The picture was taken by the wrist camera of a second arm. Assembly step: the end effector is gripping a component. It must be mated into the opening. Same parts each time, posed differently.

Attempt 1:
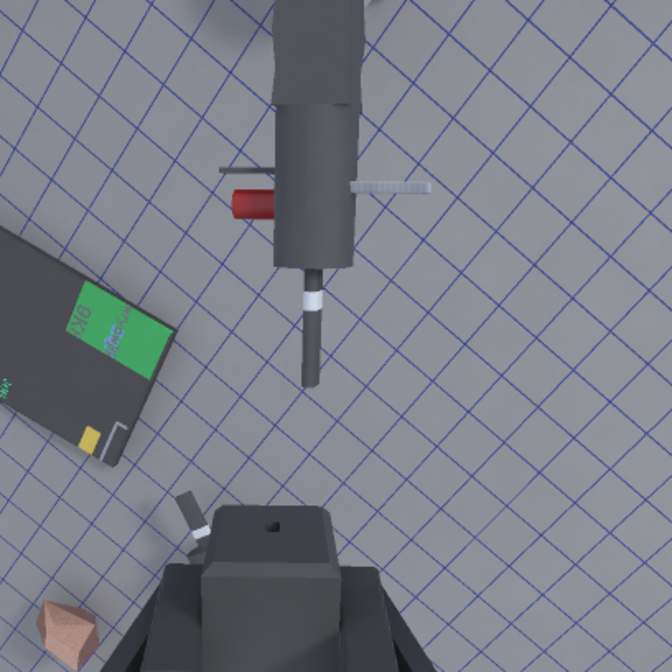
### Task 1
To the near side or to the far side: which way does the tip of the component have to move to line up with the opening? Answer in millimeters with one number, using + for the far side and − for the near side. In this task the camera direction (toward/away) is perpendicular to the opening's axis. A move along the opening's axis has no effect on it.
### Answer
7

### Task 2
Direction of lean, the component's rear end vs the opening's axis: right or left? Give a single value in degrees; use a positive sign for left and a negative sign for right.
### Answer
0

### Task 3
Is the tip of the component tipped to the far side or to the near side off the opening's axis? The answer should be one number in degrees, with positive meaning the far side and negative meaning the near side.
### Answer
0
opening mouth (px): (272, 526)
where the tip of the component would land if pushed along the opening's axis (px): (306, 543)
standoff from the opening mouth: 21 mm

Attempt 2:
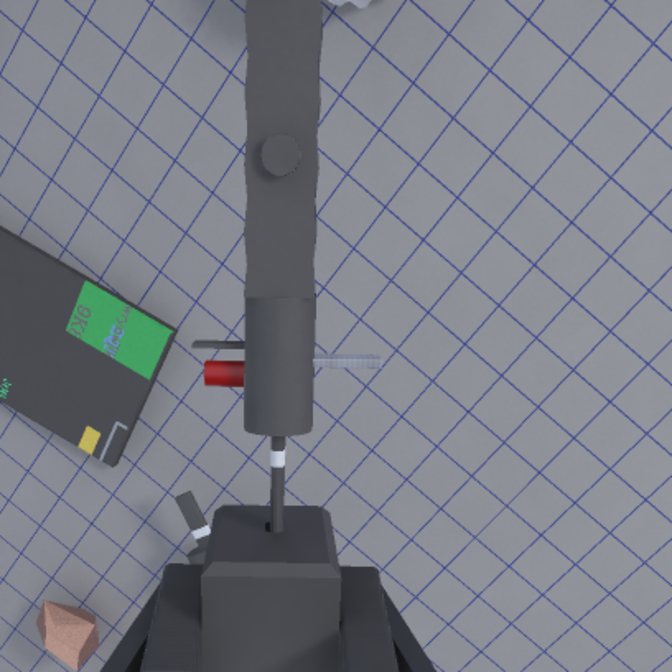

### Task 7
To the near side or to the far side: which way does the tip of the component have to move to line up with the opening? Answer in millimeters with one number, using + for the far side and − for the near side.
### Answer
1

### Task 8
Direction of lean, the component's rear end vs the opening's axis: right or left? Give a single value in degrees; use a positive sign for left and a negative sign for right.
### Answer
0

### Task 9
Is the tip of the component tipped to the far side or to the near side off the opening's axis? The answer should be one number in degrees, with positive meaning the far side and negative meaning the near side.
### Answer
0
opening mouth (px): (272, 526)
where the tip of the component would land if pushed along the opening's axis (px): (276, 529)
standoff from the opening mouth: 0 mm

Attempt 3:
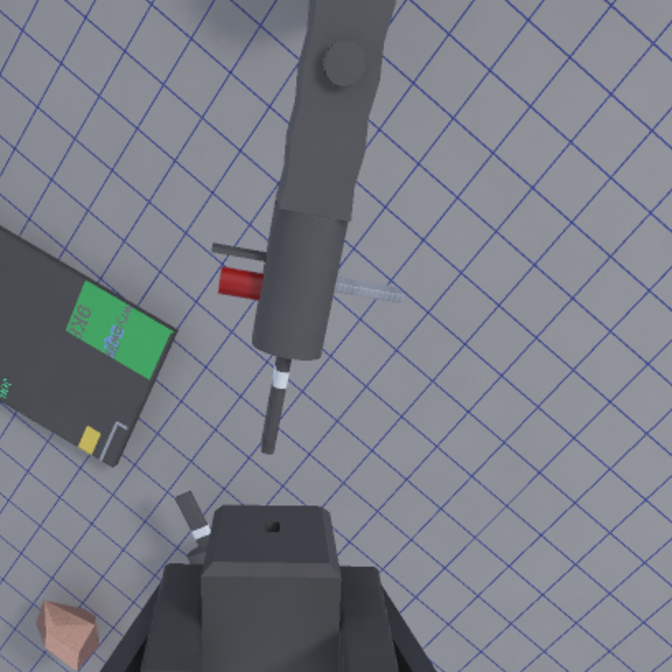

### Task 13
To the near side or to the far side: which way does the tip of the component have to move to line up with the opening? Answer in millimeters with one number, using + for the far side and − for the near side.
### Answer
-1

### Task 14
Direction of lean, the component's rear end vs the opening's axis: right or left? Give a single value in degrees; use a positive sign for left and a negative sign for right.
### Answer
-9

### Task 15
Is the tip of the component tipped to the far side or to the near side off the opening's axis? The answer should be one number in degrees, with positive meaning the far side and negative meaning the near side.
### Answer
6
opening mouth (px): (272, 526)
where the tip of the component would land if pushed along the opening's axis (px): (266, 524)
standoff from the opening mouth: 11 mm

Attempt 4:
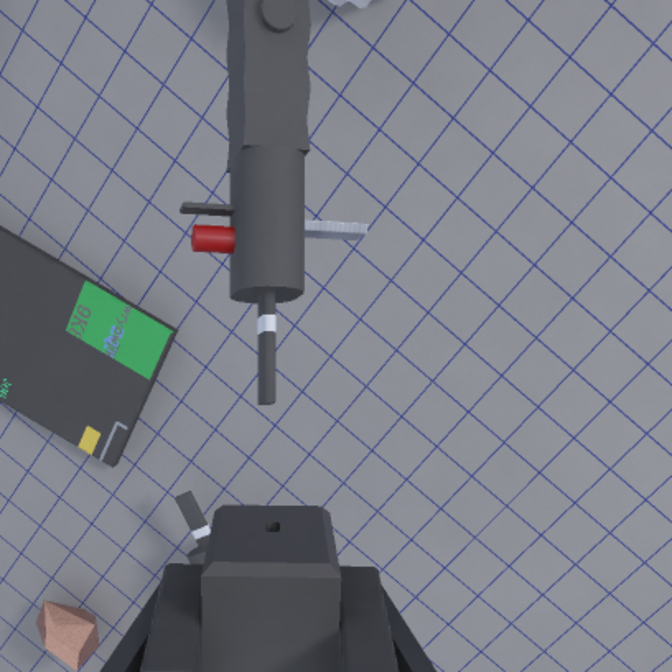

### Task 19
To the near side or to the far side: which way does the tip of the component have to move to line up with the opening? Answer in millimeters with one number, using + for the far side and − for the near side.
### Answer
-1

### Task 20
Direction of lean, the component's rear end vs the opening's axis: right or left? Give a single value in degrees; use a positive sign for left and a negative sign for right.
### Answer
1

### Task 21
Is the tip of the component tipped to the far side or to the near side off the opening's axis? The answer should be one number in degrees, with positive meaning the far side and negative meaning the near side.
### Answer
-15
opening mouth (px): (272, 526)
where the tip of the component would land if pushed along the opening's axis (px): (264, 525)
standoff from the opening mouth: 17 mm

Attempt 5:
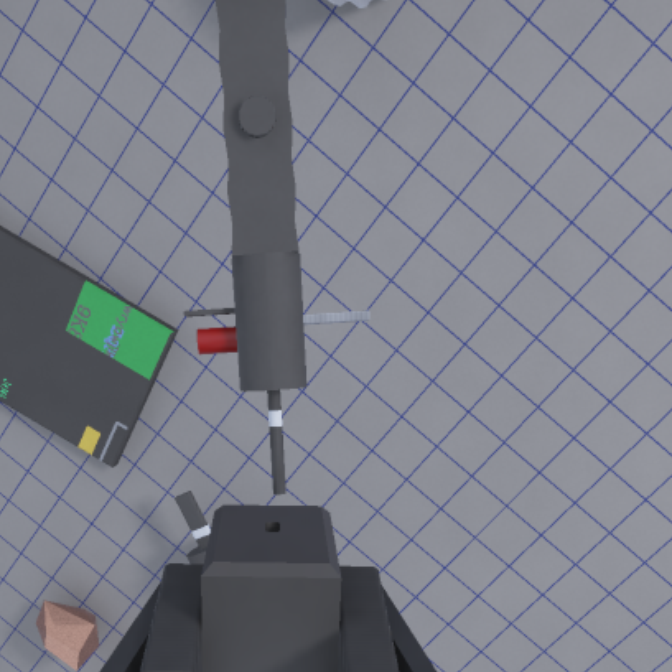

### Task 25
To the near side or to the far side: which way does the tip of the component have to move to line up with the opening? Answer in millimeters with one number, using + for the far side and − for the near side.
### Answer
-1

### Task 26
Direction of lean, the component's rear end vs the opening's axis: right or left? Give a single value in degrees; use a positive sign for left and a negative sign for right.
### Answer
4

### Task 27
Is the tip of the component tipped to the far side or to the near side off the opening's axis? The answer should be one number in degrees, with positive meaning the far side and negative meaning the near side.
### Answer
-8
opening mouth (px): (272, 526)
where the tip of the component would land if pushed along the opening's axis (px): (279, 523)
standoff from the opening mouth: 5 mm

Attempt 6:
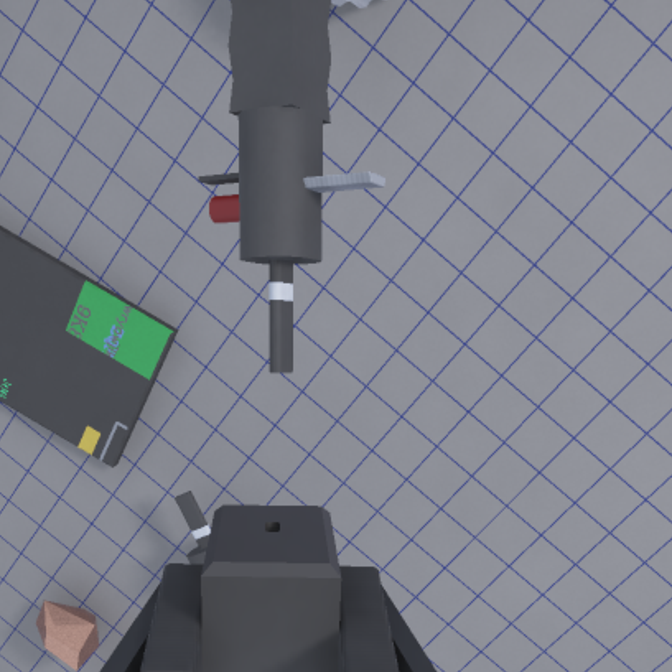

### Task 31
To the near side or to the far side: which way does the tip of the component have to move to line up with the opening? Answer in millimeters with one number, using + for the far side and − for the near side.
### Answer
-1

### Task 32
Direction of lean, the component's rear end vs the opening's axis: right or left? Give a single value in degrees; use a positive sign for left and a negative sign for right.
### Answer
1

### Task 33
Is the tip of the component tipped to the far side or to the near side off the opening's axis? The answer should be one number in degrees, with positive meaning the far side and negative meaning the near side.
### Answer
-8
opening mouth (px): (272, 526)
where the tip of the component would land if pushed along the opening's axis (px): (278, 525)
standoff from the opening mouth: 21 mm
